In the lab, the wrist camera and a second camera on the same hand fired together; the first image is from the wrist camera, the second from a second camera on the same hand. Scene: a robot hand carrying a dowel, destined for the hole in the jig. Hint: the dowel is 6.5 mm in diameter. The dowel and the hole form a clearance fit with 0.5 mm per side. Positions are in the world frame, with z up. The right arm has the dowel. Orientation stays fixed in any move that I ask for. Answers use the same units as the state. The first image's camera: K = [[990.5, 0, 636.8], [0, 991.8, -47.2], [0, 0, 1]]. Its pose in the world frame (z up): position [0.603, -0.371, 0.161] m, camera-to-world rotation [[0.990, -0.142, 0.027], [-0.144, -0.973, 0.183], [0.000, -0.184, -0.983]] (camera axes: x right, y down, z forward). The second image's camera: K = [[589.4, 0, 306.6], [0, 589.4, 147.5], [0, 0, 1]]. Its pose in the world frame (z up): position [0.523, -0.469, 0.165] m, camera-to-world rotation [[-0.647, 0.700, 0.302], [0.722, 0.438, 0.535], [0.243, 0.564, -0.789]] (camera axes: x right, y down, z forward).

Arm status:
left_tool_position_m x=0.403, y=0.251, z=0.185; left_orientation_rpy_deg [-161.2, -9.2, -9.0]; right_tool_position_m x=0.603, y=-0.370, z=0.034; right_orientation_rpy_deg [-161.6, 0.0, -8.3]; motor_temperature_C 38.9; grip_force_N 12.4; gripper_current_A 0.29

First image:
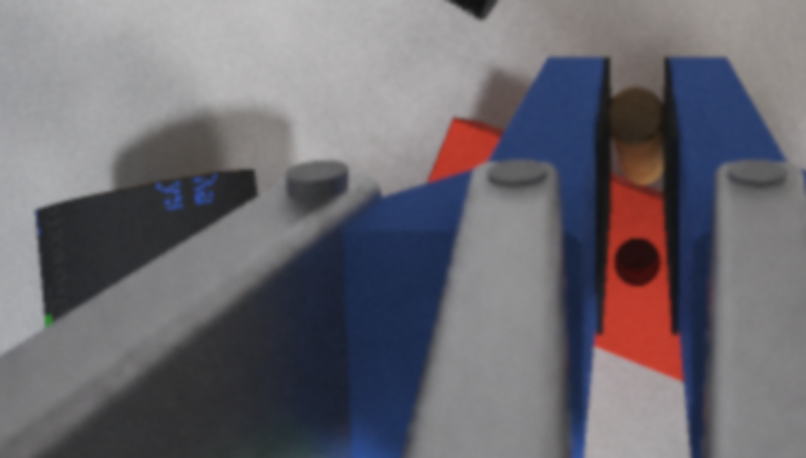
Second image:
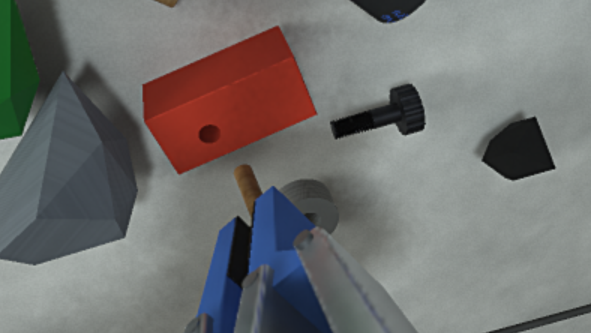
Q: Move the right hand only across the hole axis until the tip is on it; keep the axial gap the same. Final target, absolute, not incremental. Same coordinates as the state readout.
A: x=0.600, y=-0.385, z=0.034
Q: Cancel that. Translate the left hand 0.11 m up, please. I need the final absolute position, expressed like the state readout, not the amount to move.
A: x=0.403, y=0.251, z=0.295
